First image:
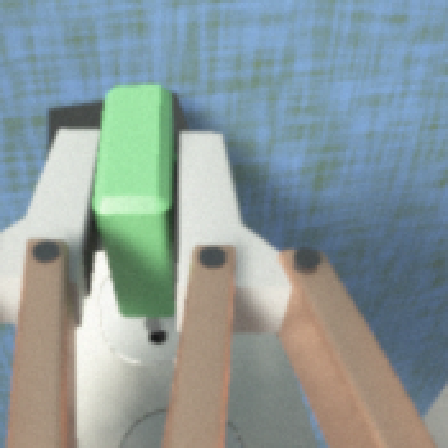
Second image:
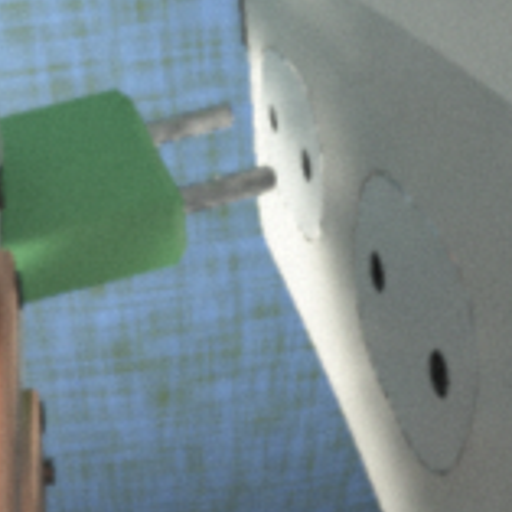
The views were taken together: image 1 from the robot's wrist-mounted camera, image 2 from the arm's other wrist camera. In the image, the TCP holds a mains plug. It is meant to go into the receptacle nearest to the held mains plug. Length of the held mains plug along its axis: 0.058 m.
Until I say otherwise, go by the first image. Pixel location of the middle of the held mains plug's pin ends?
[154, 294]

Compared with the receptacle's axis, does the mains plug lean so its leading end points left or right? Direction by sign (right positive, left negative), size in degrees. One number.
1

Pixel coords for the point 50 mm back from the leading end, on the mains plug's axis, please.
[137, 163]

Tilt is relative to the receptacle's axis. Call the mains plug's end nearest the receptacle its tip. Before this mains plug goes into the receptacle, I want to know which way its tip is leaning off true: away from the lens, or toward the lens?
Away from the lens

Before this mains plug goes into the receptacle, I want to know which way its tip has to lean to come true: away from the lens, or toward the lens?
Toward the lens

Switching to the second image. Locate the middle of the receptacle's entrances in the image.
[288, 140]

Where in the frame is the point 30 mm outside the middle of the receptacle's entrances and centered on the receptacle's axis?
[111, 168]

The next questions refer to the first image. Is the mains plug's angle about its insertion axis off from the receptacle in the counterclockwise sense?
No.

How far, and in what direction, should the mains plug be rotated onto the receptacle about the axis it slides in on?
11 degrees counterclockwise

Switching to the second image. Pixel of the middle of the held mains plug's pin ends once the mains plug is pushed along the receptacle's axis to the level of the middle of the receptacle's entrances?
[289, 137]

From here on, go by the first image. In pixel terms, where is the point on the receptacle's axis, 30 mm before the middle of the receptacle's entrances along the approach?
[146, 231]

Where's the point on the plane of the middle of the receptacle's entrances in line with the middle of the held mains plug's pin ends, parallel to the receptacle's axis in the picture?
[155, 309]

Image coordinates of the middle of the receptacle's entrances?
[152, 308]

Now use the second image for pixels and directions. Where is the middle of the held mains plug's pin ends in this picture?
[251, 143]

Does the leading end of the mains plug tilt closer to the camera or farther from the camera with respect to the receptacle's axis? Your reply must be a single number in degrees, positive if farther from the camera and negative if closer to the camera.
5
